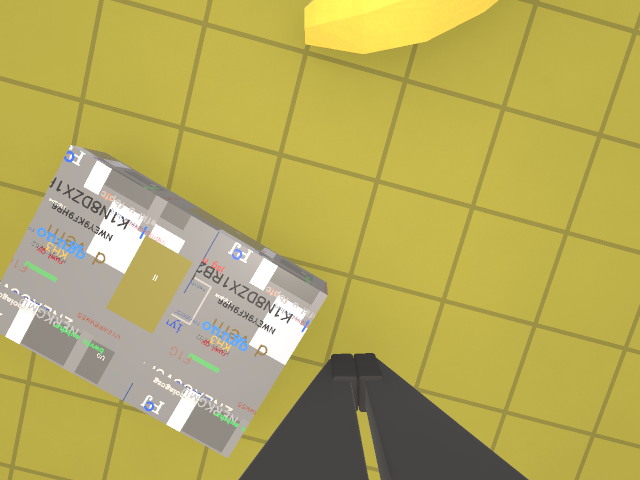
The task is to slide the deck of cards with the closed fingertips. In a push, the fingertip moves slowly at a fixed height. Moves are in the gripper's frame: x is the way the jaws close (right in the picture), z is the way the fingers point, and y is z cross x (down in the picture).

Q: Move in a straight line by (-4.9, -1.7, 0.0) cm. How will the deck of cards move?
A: It slides along with almost no turn.

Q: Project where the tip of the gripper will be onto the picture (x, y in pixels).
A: (207, 323)

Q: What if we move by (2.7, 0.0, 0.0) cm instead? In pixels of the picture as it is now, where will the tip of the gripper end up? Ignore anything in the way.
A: (434, 367)
